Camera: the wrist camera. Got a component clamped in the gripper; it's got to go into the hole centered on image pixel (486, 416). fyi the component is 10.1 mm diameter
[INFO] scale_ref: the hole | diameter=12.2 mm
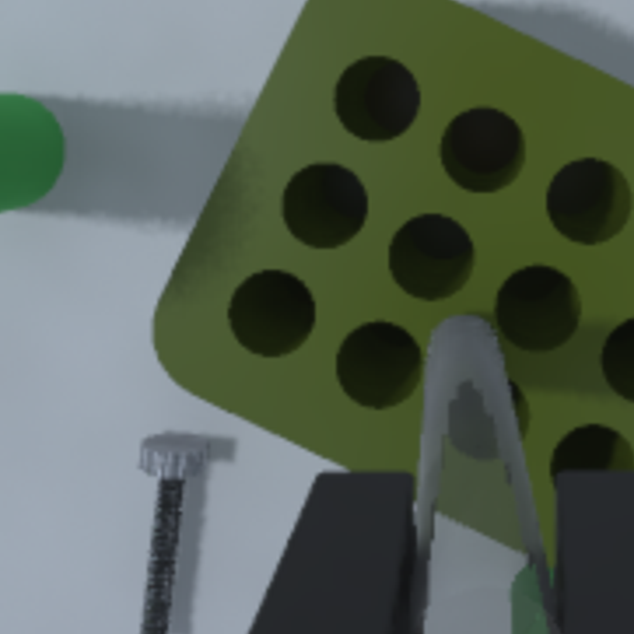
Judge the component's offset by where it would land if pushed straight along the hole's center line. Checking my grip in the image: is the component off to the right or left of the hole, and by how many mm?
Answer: Left, 3 mm
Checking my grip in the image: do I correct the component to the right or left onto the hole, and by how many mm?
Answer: Right, 3 mm
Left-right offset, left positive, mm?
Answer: 3 mm
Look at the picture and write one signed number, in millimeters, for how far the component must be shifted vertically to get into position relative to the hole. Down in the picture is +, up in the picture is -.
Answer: +10 mm
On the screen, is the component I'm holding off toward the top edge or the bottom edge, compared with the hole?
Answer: top
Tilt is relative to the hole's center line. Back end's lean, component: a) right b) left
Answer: a
